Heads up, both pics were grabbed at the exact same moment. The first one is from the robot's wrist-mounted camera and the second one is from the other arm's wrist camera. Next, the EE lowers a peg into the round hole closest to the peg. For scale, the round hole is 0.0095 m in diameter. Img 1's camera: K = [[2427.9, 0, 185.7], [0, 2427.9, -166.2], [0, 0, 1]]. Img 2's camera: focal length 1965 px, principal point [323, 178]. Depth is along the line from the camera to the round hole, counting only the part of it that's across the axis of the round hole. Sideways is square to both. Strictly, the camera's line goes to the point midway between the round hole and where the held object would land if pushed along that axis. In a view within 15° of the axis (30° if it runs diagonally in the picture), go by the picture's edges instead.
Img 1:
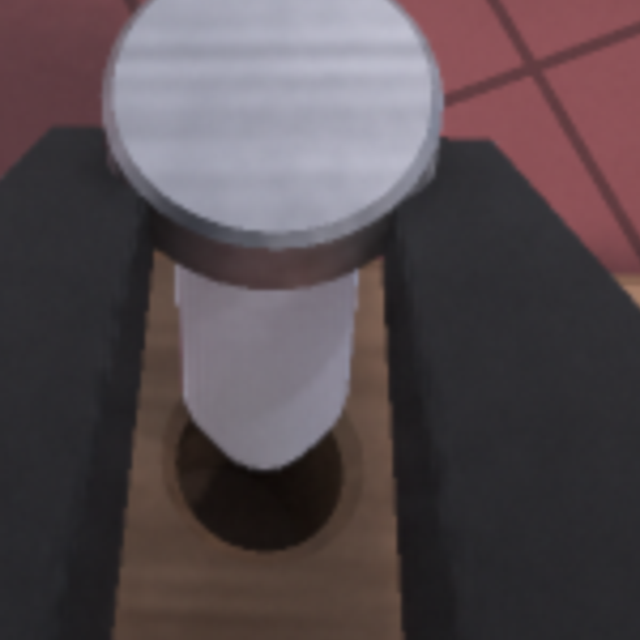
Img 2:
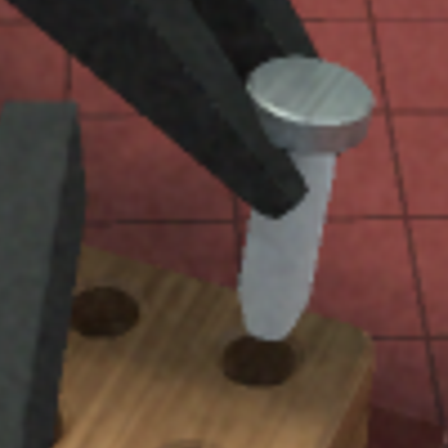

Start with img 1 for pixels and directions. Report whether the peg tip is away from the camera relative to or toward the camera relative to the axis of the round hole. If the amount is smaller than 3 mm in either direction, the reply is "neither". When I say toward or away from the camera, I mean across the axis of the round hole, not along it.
neither
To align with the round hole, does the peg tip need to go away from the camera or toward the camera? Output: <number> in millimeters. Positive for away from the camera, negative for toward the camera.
0
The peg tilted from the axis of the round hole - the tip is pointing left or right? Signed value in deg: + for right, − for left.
10
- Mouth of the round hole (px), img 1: [262, 461]
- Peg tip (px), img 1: [263, 418]
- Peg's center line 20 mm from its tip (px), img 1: [268, 245]
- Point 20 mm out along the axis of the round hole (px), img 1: [333, 322]
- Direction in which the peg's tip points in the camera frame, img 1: [0.01, 0.60, 0.80]
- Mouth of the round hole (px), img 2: [258, 354]
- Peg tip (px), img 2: [267, 326]
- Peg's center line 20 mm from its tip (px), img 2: [292, 191]
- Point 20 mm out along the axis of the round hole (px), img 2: [263, 235]
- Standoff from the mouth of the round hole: 5 mm
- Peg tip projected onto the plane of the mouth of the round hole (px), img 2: [266, 352]
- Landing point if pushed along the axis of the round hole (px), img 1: [249, 447]
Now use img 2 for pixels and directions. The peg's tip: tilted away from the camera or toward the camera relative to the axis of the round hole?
Toward
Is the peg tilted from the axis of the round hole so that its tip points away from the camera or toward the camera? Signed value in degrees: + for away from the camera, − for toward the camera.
-8
